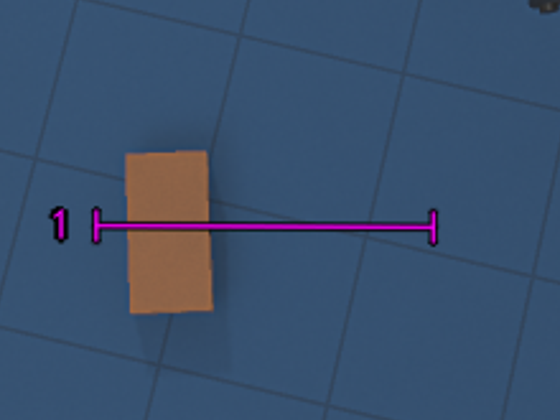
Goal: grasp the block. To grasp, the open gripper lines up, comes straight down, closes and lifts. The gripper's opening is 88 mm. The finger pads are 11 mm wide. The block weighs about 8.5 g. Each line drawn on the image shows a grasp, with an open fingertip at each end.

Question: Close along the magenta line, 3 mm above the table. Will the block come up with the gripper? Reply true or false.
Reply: true
